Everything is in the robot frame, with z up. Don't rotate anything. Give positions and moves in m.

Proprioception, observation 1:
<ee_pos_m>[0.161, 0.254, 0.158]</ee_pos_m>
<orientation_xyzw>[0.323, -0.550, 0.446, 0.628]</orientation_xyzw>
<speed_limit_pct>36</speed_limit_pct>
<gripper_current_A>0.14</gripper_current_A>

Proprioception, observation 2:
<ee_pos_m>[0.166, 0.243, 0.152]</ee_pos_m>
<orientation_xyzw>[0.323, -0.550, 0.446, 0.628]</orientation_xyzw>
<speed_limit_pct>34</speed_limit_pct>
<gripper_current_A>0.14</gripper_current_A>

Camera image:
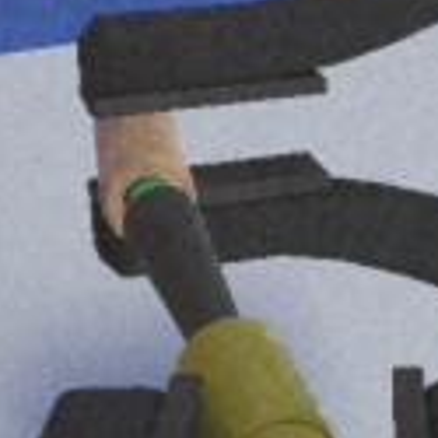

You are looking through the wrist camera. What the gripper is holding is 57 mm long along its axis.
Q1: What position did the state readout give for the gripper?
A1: [0.166, 0.243, 0.152]

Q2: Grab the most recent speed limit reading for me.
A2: 34%

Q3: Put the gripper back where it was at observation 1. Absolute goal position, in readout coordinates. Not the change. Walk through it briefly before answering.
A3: Now at [0.166, 0.243, 0.152]
Move by [-0.005, 0.011, 0.006]
x: 0.166 - 0.005 = 0.161
y: 0.243 + 0.011 = 0.254
z: 0.152 + 0.006 = 0.158
Final answer: [0.161, 0.254, 0.158]
